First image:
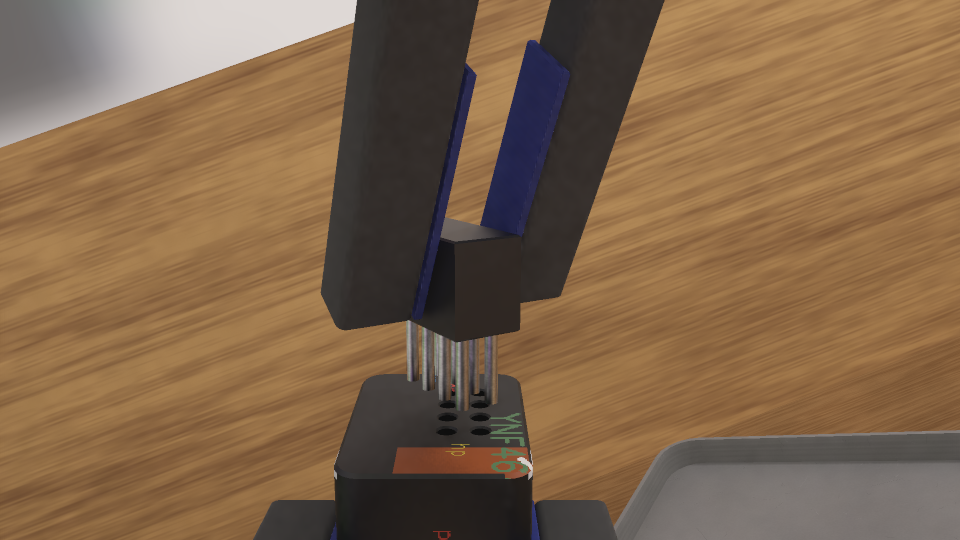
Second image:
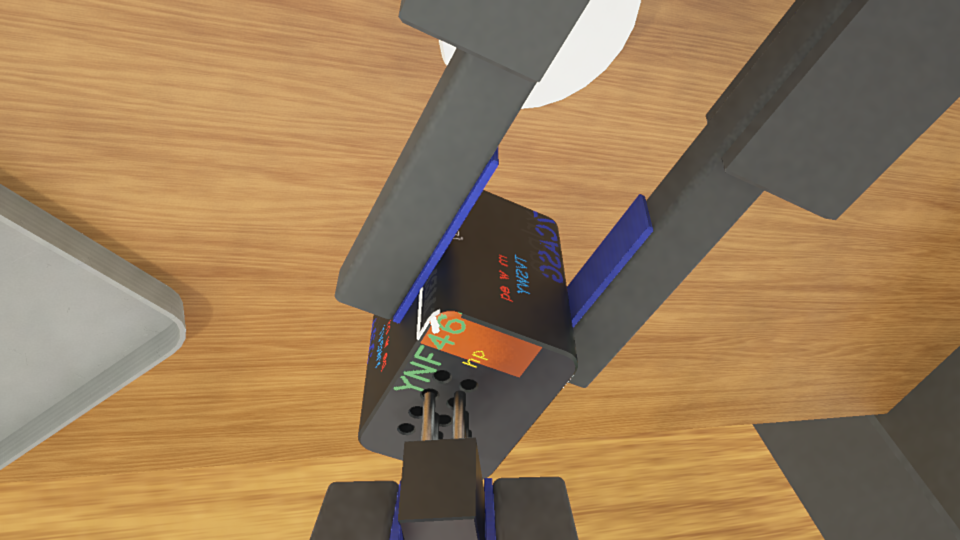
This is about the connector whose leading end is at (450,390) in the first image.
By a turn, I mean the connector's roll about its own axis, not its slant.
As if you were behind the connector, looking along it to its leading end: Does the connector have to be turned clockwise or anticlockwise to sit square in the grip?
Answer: clockwise
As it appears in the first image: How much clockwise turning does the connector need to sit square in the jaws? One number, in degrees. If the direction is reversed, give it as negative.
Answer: +5
